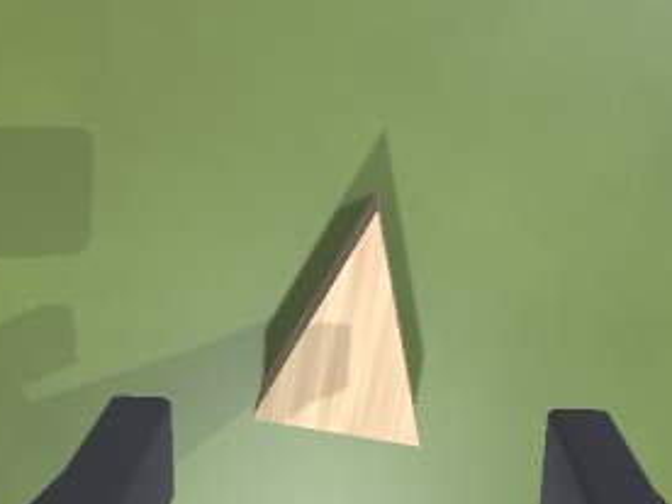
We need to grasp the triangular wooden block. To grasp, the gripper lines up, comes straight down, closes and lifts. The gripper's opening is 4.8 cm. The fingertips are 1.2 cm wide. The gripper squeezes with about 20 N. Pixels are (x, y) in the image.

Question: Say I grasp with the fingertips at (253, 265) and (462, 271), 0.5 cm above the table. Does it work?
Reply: Yes.
